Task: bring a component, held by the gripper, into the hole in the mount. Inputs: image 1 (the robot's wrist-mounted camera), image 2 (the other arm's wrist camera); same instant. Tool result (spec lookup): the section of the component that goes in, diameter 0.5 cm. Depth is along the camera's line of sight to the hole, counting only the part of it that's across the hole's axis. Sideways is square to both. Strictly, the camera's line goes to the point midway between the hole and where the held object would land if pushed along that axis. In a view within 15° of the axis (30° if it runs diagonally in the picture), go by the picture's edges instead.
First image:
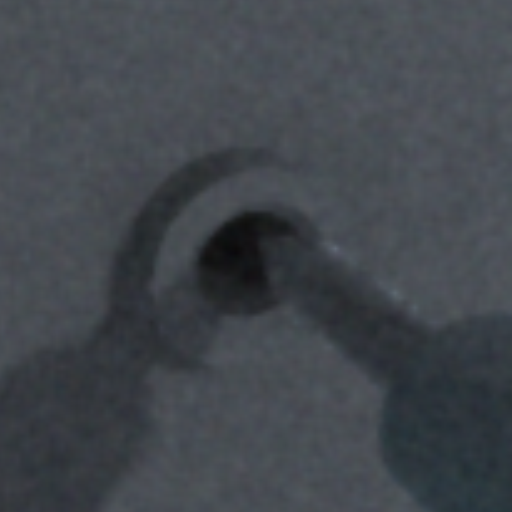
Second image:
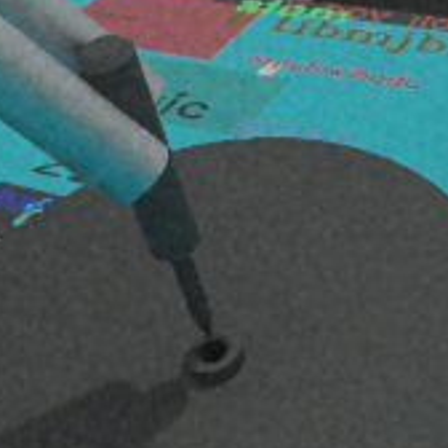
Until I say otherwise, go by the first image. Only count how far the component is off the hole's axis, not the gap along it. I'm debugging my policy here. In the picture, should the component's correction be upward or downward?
Downward
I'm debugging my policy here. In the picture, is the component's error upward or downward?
Upward
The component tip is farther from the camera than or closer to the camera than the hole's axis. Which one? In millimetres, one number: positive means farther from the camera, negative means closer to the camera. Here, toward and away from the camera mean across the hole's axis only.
-1.9
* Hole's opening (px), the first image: [256, 269]
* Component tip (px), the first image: [262, 239]
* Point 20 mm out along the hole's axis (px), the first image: [392, 380]
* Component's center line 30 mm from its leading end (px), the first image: [478, 413]
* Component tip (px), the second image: [209, 336]
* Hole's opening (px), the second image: [211, 348]
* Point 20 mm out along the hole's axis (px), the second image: [188, 287]
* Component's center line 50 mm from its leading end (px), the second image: [147, 170]
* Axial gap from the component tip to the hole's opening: 1.4 mm
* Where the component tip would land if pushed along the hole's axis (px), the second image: [211, 340]
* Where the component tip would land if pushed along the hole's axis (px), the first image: [253, 232]
